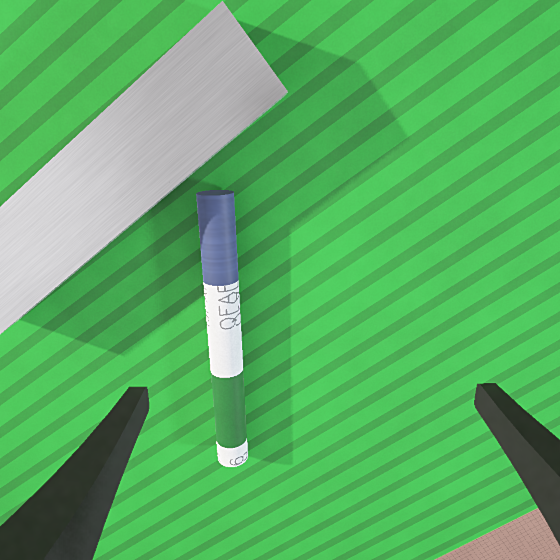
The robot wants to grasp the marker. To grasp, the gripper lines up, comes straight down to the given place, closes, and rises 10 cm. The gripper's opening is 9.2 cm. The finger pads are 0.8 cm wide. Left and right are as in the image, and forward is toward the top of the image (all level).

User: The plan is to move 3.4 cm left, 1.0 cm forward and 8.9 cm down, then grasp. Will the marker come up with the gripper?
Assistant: Yes

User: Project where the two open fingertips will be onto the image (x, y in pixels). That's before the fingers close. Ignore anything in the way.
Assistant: (121, 264) and (323, 263)

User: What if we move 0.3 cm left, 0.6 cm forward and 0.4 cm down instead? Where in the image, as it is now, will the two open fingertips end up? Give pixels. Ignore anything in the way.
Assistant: (139, 370) and (461, 367)

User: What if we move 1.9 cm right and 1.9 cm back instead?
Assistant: (220, 451) and (530, 448)
